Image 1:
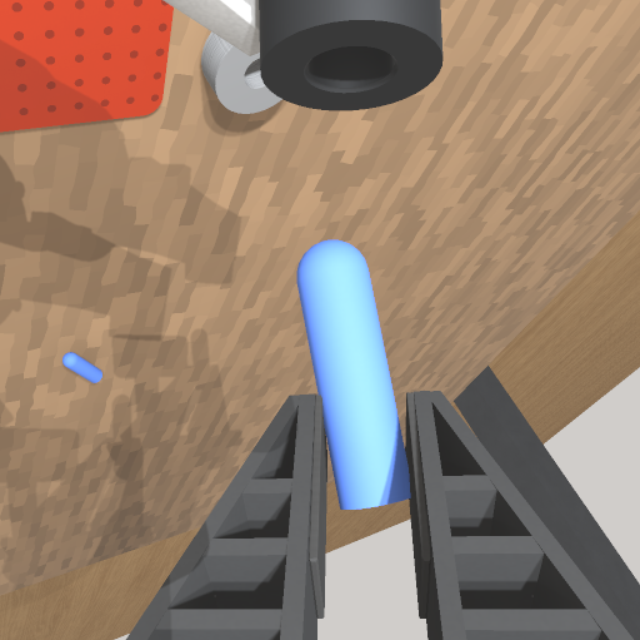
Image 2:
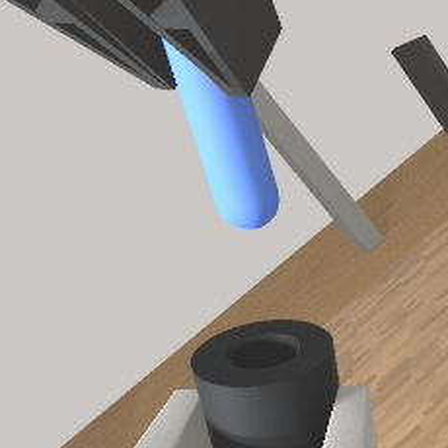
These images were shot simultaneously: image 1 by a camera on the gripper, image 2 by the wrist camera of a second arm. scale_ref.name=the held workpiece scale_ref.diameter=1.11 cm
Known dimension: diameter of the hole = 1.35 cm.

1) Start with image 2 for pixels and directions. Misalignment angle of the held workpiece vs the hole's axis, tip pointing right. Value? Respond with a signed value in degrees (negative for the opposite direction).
6
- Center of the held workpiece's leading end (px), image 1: (325, 242)

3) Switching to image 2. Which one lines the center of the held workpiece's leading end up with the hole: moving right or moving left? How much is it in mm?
Left, 3.2 mm
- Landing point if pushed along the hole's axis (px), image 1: (321, 73)
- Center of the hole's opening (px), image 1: (350, 71)

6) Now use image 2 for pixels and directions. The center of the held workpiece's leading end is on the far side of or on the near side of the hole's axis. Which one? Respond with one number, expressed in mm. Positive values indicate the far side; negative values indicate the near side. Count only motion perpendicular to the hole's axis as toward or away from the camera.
-3.3

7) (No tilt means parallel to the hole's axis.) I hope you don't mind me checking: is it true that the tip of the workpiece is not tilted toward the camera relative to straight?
No
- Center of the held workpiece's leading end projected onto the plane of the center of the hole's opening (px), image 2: (281, 355)
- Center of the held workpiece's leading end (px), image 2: (256, 227)
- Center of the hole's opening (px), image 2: (263, 350)
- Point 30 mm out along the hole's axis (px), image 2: (234, 207)
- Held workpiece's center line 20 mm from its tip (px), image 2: (221, 113)
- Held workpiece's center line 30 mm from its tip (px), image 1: (364, 436)
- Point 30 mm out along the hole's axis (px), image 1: (356, 260)
